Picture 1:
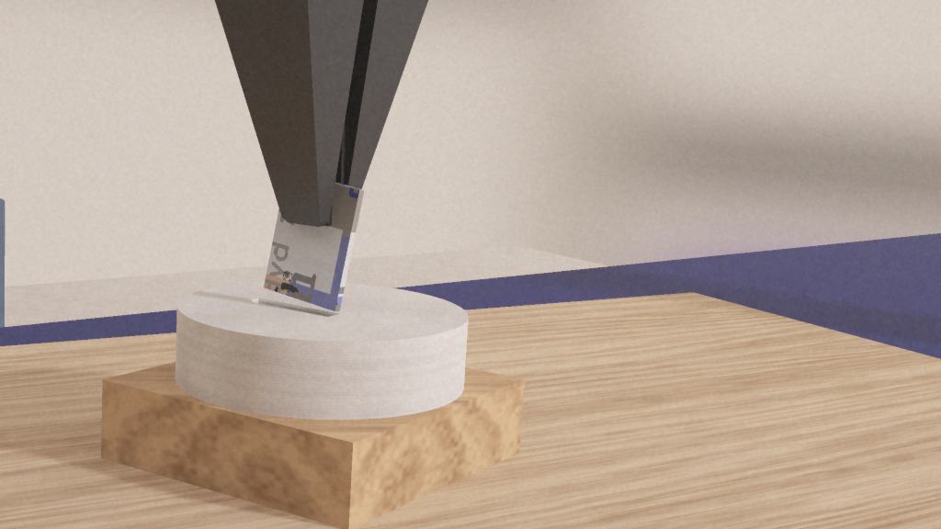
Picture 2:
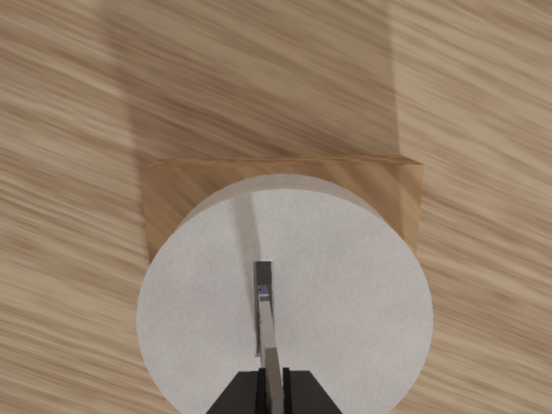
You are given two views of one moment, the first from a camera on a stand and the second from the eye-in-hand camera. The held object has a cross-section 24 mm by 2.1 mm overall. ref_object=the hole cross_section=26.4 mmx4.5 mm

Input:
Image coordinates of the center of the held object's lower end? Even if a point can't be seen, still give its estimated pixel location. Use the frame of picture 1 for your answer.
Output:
(301, 299)
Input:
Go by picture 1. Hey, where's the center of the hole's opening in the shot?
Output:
(292, 307)
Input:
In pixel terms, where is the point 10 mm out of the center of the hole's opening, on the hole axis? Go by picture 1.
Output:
(293, 269)
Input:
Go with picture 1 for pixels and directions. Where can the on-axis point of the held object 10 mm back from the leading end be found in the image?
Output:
(308, 262)
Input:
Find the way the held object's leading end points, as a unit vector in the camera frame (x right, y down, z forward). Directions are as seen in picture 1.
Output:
[-0.21, 0.97, 0.13]
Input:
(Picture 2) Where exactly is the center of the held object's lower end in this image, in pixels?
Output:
(263, 325)
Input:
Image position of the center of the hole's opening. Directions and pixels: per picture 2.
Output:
(263, 310)
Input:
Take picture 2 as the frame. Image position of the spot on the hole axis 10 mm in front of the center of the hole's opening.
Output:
(262, 333)
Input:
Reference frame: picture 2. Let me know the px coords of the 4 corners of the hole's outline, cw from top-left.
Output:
(252, 262), (271, 261), (273, 355), (256, 355)
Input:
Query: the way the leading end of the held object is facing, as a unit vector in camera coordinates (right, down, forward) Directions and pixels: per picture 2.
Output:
[-0.10, -0.36, 0.93]
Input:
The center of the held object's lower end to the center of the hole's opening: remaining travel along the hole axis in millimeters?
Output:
2 mm
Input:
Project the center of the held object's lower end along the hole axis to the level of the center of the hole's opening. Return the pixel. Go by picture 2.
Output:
(263, 320)
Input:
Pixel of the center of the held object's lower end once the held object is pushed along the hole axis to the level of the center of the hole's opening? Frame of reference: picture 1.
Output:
(300, 308)
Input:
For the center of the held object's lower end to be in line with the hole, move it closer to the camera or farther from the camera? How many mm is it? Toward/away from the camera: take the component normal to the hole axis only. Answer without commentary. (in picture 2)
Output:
3 mm closer
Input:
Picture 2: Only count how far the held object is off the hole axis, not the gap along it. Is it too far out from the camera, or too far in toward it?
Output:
Too far out from the camera, 3 mm.
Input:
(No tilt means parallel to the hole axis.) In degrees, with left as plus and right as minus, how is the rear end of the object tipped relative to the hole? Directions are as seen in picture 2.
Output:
-7°
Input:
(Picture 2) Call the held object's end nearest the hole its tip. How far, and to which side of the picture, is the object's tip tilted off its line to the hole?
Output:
7° to the left
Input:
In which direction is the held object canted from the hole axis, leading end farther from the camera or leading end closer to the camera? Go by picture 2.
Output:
closer
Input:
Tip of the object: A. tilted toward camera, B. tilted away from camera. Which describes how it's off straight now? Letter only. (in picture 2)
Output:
A
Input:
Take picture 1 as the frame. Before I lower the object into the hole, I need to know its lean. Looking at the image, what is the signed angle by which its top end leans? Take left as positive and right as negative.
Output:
-9°
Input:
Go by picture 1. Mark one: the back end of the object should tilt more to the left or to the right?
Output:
left
